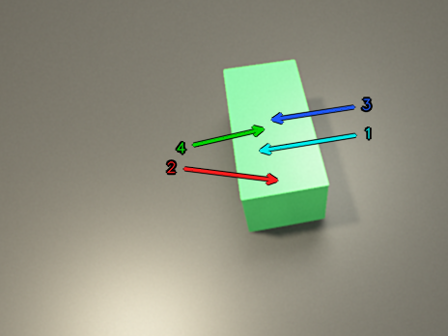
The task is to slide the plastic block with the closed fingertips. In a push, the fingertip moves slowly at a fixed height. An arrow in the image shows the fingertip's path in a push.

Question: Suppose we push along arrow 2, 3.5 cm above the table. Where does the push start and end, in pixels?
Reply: From (185, 168) to (275, 180)

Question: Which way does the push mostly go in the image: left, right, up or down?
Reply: right

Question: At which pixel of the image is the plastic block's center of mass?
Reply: (272, 141)

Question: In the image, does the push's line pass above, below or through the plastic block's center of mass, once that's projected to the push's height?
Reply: Below it

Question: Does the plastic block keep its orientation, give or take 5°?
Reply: No
